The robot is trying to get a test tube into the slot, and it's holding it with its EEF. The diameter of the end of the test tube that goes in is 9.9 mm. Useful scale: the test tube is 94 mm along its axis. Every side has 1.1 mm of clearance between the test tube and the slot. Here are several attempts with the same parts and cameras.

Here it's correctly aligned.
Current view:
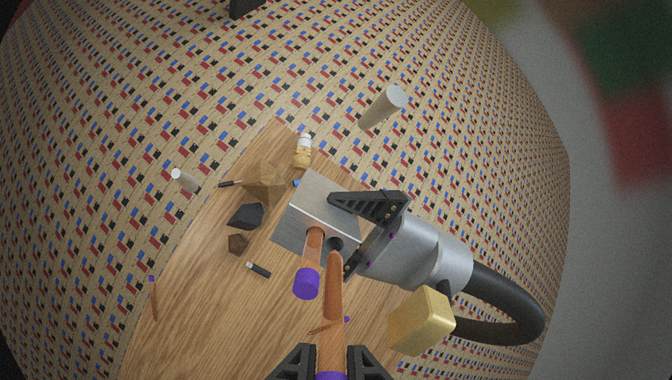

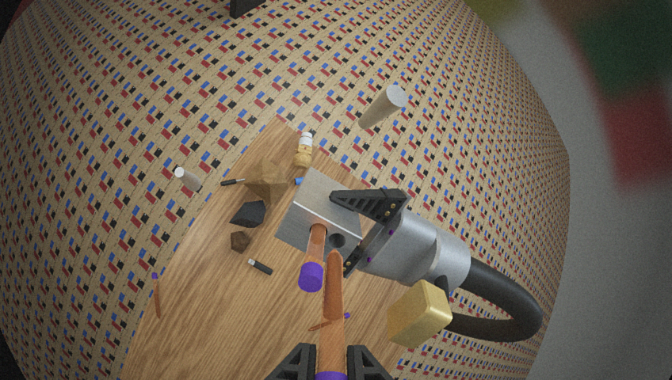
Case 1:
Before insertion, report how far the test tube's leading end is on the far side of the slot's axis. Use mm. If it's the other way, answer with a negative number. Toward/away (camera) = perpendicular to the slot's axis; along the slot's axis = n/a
-2.5
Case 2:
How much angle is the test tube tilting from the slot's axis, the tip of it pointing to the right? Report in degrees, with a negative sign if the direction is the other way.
0
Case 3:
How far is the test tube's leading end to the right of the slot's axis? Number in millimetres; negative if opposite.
-1.3
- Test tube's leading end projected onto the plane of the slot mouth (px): (335, 237)

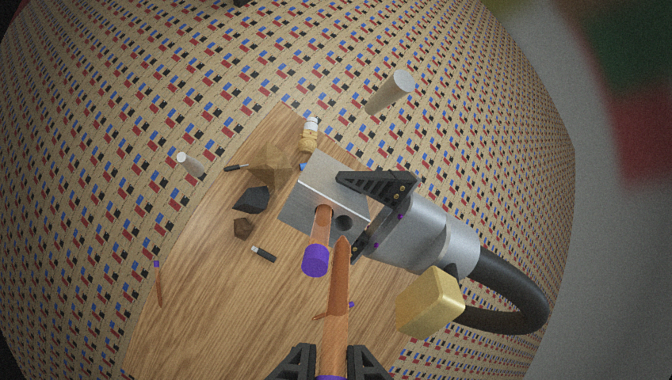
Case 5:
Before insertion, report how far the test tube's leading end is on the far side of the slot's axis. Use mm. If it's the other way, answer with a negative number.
1.5
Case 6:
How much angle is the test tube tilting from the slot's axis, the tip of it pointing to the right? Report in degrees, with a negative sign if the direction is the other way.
2
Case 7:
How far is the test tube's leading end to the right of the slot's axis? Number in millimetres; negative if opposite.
-0.2
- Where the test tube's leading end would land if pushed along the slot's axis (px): (343, 225)

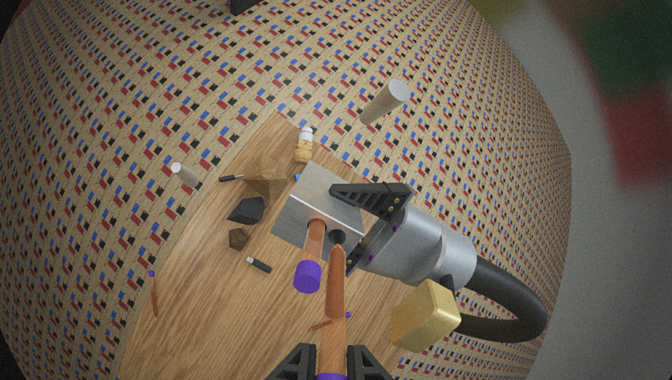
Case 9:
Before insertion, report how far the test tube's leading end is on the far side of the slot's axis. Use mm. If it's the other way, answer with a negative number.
1.5
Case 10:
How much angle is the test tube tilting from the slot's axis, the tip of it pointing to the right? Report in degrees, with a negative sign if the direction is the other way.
1
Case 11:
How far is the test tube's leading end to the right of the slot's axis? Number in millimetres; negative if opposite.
0.7
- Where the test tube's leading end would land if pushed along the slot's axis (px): (337, 239)

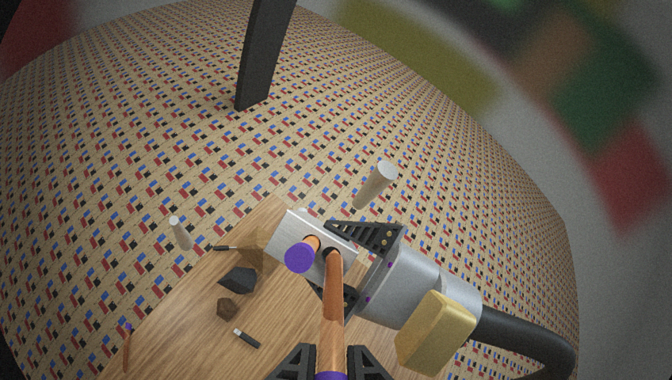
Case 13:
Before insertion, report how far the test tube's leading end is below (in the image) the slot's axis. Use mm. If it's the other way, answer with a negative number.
-3.0
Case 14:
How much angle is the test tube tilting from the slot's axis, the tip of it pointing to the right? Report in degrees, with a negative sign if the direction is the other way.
1
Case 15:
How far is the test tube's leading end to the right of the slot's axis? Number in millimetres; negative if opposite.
2.2
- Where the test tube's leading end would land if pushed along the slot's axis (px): (334, 251)

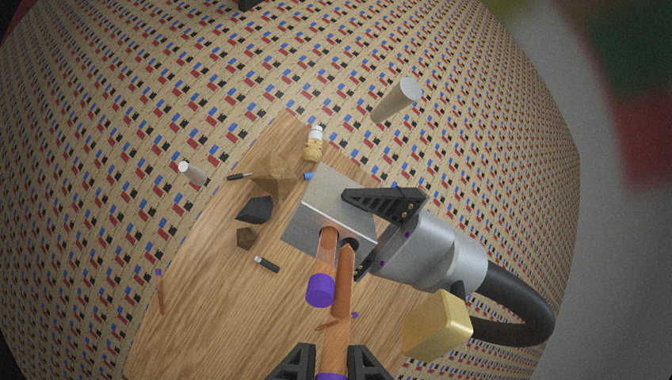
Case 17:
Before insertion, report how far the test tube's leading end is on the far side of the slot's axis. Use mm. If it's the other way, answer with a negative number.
-0.9
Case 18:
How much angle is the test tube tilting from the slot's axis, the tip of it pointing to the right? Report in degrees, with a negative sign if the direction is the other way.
3
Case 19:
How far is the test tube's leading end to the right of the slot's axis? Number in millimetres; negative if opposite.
-1.2
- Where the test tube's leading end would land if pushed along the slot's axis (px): (347, 244)

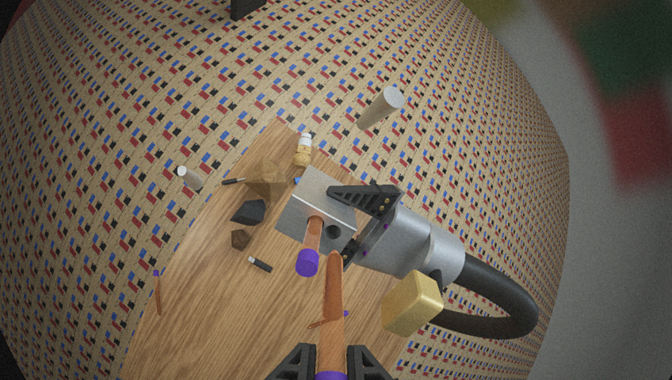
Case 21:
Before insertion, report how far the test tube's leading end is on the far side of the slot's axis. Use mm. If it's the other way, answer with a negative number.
-1.0
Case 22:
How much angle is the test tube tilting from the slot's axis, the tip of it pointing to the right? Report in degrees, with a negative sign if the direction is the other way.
0
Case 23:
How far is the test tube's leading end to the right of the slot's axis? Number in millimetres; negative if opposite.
1.7
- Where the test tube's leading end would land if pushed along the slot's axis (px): (335, 231)

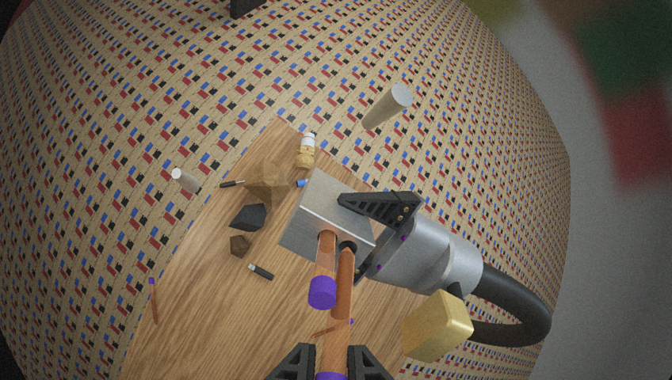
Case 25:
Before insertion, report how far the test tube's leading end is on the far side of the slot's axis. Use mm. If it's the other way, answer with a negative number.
-0.2
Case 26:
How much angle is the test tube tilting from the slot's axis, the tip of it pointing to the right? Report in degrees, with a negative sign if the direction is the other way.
5
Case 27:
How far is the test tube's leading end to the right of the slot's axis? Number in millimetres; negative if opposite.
-0.2
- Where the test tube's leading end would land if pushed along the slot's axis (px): (347, 248)
